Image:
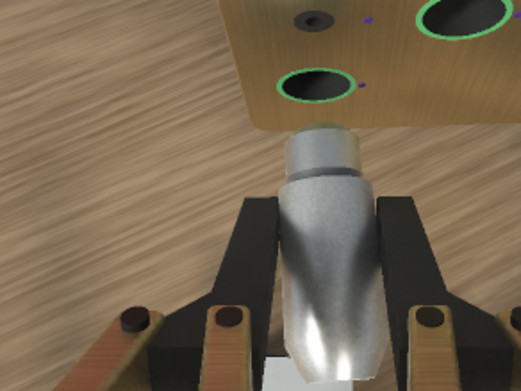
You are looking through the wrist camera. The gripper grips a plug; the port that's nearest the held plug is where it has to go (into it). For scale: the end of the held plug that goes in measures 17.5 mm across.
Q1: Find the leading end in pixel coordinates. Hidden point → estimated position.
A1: (321, 132)
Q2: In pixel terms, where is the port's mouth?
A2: (316, 86)
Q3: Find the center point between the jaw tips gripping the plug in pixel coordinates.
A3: (328, 215)
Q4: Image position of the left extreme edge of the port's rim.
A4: (282, 87)
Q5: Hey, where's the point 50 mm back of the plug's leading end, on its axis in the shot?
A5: (338, 365)
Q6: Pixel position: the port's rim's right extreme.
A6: (350, 84)
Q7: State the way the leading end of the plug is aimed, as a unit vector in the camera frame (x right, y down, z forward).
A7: [-0.07, -0.89, 0.46]
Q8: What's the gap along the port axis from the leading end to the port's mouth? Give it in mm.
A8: 17.1 mm
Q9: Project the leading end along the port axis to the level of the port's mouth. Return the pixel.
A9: (318, 67)
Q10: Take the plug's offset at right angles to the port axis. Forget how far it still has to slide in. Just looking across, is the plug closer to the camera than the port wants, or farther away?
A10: closer
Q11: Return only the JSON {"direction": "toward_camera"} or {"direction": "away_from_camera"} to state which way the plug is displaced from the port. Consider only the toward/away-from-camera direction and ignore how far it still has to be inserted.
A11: {"direction": "toward_camera"}
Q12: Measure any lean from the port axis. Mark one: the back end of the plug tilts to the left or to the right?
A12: right
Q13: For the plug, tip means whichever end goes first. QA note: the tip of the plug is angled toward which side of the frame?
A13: Left
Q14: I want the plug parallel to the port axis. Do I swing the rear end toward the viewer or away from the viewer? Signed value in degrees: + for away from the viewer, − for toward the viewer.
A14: -0.6
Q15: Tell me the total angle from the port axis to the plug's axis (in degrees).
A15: 2.2°
